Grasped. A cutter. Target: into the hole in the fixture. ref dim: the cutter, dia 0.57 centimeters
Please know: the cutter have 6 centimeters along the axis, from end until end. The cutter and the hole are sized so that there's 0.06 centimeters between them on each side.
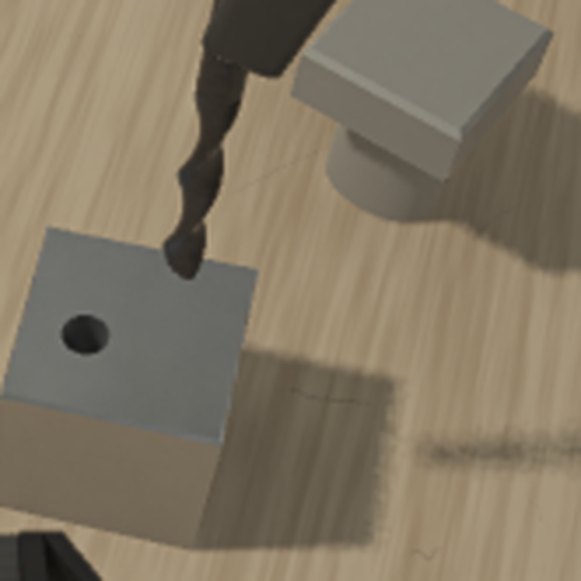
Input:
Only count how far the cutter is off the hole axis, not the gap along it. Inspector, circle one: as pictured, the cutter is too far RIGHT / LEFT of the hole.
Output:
Right
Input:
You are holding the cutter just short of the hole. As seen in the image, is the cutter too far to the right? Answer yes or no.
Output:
Yes
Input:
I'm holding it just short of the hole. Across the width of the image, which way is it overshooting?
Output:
To the right.
